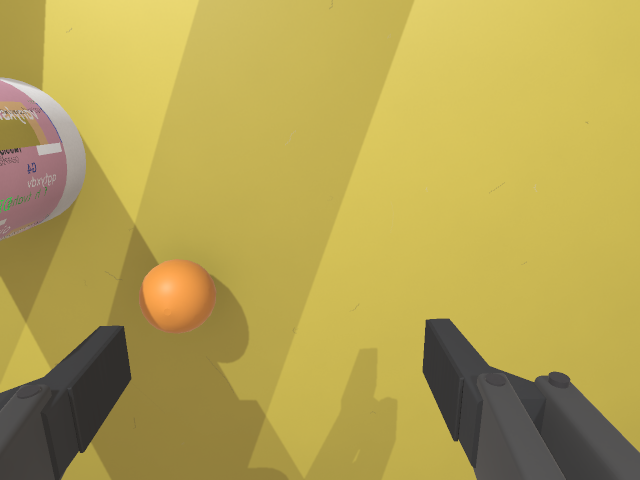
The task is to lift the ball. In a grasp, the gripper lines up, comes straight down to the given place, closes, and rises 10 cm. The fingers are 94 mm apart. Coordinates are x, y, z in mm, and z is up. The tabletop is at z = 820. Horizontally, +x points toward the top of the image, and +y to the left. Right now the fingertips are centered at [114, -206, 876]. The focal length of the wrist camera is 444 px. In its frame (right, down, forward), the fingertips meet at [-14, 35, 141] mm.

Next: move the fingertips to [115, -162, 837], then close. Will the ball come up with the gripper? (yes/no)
yes

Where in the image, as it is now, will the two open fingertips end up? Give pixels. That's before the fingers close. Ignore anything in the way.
[53, 300] and [290, 295]

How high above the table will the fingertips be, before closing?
17 mm

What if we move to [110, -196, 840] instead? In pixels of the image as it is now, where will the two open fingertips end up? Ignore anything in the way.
[140, 313] and [376, 308]

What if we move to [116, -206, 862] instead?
[142, 326] and [413, 320]

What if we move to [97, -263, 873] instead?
[308, 389] and [583, 382]

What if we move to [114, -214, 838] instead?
[184, 302] and [419, 297]

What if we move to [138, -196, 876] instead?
[83, 280] and [396, 274]

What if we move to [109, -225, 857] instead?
[204, 335] and [461, 329]

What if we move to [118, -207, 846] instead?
[160, 300] and [407, 295]

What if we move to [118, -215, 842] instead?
[183, 296] and [423, 291]
